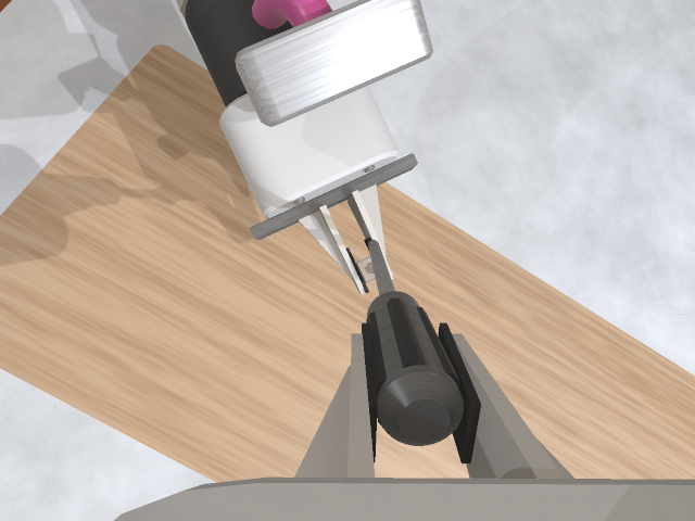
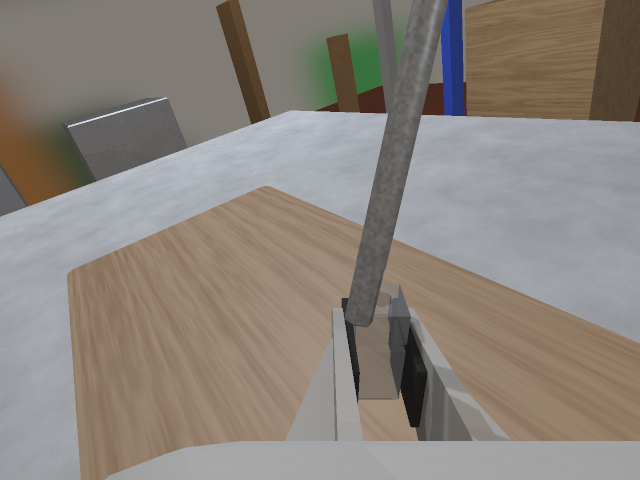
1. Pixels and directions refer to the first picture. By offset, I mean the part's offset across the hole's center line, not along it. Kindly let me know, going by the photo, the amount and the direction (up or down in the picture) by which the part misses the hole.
Up, 10.6 mm
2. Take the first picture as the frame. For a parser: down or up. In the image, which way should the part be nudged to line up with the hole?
down
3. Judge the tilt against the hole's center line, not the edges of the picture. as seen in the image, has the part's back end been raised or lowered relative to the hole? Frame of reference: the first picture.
it's been lowered.
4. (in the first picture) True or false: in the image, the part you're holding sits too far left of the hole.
False
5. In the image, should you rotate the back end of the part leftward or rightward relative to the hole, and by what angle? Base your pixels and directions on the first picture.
Rightward, 3°
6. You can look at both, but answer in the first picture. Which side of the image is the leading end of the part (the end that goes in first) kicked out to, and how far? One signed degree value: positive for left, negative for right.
-3°
